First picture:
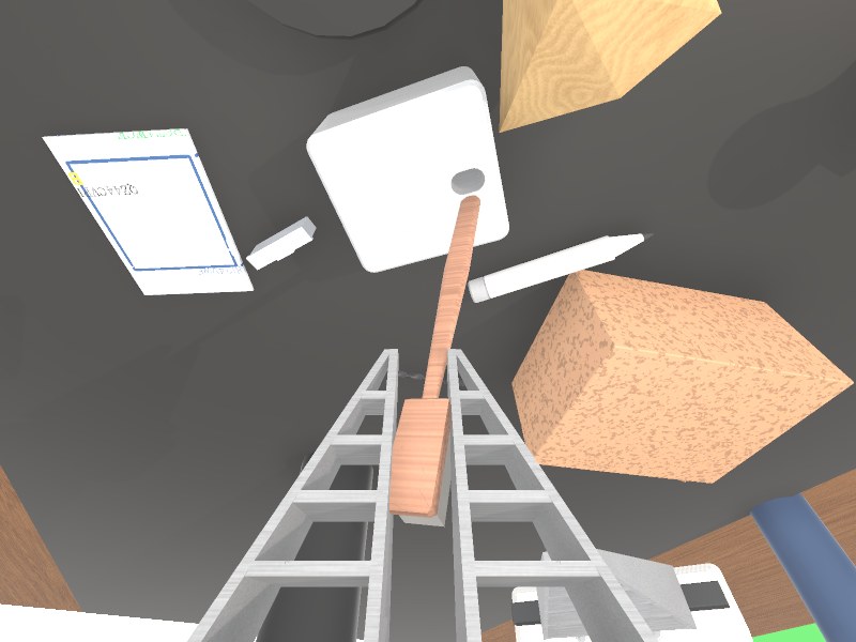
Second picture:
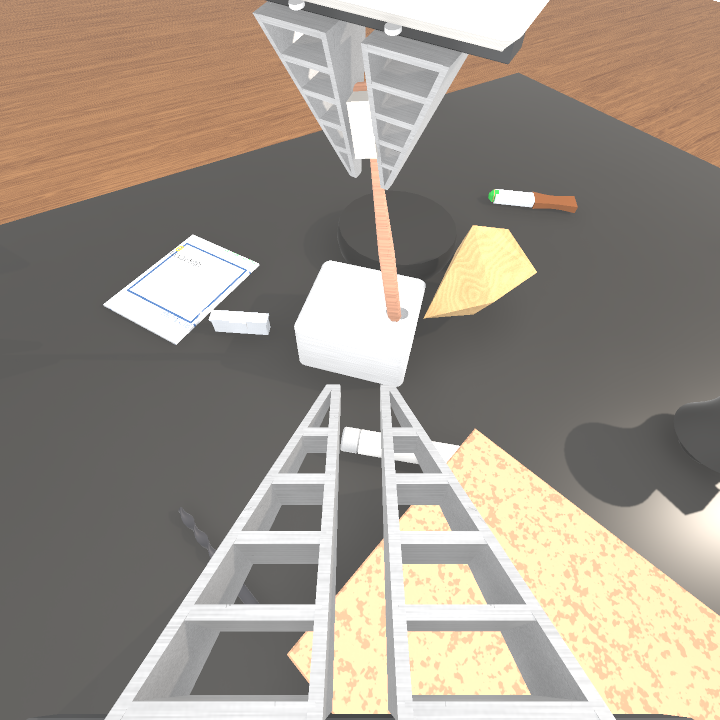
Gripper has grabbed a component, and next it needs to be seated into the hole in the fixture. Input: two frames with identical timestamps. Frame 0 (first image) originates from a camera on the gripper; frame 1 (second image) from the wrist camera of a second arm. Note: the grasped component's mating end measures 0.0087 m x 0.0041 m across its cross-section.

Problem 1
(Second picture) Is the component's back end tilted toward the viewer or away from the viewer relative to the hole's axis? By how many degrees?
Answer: 0 degrees
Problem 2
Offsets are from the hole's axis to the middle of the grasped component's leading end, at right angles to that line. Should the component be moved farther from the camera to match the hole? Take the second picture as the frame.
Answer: Yes
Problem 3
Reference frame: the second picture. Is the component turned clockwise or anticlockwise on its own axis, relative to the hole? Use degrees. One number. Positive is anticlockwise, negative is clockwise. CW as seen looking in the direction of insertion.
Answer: -1
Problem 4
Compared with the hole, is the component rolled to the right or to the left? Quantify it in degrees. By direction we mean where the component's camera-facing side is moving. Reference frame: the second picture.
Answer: left, 1 degree
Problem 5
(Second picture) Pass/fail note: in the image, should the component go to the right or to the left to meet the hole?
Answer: To the right
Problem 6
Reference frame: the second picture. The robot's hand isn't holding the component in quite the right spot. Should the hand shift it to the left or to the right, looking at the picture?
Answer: It should shift it to the right.
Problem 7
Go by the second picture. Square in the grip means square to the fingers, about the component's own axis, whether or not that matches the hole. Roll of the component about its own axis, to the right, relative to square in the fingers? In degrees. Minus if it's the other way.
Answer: 17
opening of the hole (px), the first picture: (467, 181)
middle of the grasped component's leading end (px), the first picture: (471, 198)
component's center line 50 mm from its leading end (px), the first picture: (457, 264)
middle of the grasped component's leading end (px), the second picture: (394, 320)
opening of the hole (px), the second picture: (397, 312)
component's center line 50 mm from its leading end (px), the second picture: (387, 257)
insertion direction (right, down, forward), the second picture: [-0.04, 0.58, 0.82]
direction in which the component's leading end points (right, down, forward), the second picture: [0.15, 0.60, 0.78]
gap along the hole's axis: 1 mm
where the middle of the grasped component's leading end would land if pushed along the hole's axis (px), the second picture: (394, 320)
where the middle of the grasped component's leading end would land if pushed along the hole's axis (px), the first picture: (471, 197)
